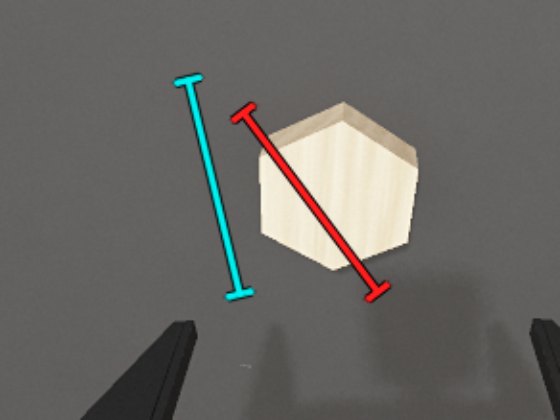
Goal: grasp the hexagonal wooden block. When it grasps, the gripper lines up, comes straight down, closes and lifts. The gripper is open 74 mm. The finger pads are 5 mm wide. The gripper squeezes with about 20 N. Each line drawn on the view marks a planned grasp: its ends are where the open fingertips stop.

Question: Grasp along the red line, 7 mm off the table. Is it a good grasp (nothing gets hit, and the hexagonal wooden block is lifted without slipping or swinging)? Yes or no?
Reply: Yes
